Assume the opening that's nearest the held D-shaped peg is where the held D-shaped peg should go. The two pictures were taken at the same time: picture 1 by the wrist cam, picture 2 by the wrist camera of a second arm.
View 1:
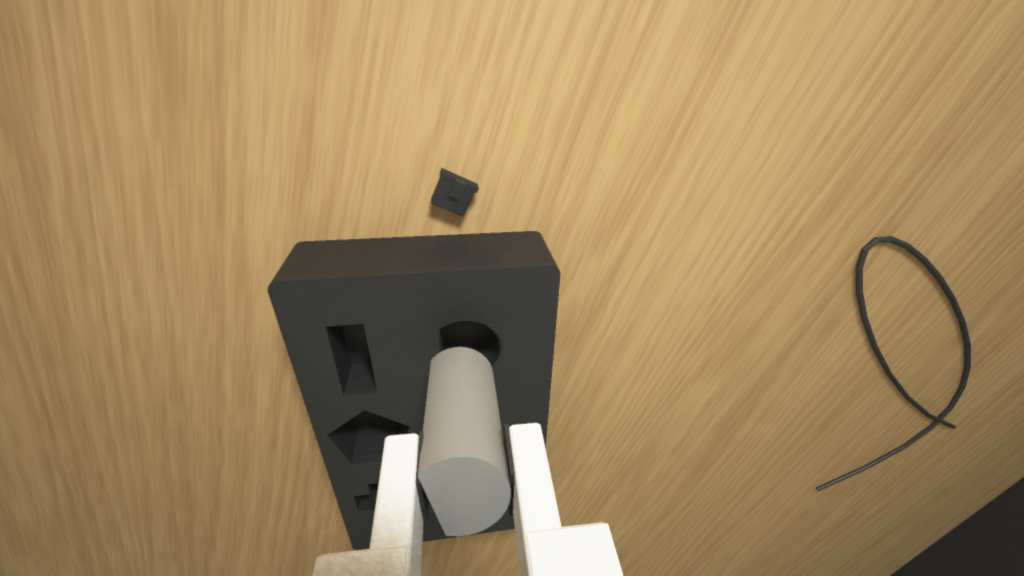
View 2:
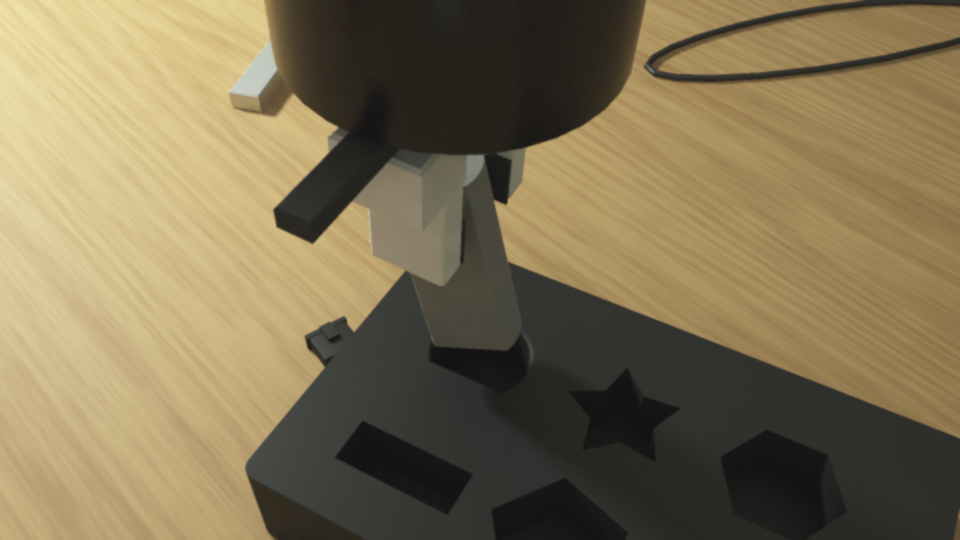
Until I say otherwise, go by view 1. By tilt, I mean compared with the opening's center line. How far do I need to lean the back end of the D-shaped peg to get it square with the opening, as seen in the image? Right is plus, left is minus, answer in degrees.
2°
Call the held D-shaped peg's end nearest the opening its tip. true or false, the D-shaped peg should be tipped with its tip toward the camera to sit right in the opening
true
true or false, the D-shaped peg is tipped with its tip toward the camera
false
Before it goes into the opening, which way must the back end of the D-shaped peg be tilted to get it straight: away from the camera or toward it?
The back end must be tilted 11° away from the camera.
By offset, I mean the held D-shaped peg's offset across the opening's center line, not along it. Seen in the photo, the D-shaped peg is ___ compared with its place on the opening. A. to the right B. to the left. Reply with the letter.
B
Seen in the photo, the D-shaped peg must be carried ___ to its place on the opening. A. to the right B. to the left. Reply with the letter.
A
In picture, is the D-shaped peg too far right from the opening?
No
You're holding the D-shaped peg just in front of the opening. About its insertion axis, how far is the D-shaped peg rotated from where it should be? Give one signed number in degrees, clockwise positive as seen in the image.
-15°
